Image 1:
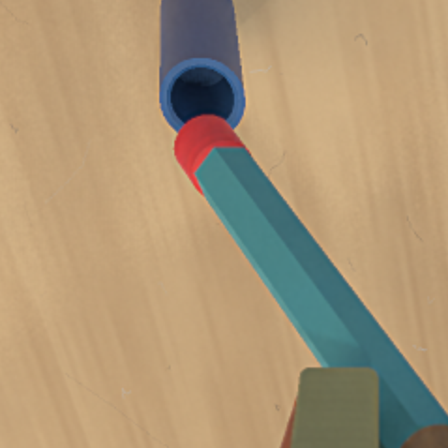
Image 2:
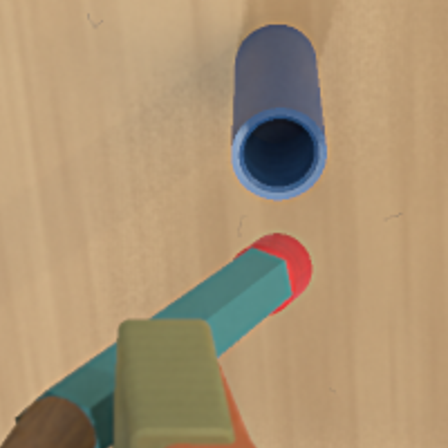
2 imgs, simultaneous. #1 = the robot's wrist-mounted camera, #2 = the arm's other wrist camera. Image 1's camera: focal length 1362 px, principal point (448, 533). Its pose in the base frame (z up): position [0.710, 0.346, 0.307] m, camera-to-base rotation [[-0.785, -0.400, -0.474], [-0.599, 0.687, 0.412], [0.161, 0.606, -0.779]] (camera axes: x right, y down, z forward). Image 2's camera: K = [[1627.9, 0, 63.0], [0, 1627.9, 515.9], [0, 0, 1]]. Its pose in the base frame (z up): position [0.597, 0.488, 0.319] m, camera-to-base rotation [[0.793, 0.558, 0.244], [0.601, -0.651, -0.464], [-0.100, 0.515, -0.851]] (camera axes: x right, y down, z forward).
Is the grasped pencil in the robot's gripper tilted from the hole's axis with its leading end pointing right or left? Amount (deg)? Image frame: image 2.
17 deg right
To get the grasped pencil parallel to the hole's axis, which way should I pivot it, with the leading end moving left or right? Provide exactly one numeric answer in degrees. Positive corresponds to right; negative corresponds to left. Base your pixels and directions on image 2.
-17
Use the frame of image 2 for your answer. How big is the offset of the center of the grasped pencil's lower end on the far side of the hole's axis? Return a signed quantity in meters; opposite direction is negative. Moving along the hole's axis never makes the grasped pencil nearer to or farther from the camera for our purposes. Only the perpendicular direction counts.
+0.006
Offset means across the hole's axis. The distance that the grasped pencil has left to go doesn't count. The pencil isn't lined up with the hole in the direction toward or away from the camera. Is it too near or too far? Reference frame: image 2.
Too far
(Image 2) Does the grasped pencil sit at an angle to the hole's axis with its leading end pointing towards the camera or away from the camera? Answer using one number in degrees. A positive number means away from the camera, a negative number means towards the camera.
+10
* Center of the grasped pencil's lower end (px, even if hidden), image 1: (202, 142)
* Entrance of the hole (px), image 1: (202, 100)
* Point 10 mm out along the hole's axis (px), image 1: (203, 120)
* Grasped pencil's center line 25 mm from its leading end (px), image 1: (258, 219)
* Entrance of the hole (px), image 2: (279, 154)
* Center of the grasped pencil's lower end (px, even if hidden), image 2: (280, 266)
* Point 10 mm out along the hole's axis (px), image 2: (279, 174)
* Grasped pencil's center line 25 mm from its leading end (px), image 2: (227, 306)
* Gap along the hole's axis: 0.035 m
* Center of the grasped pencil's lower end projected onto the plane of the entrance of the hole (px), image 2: (277, 187)
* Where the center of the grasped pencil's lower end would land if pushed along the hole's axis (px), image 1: (198, 70)
